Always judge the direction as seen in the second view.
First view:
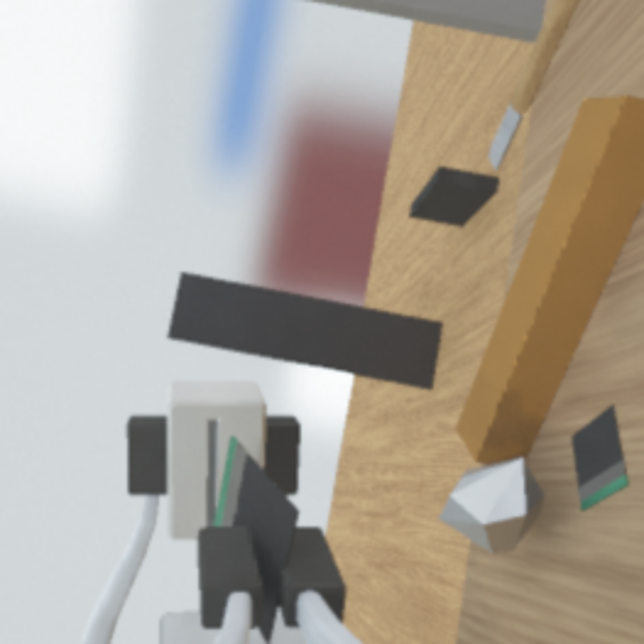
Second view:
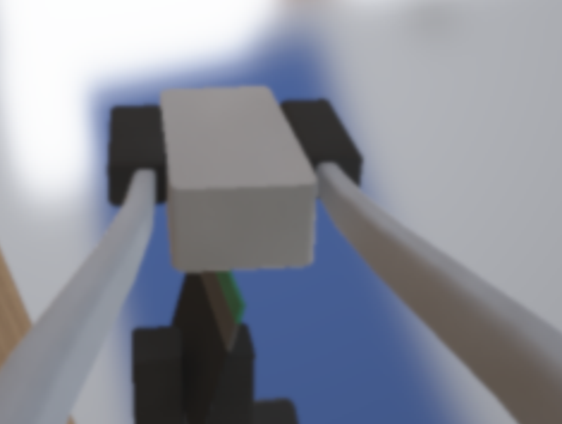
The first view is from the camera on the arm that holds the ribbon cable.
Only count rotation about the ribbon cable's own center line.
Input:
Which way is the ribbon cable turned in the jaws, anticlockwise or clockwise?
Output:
Anticlockwise
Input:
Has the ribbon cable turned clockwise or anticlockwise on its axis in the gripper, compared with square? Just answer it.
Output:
Anticlockwise
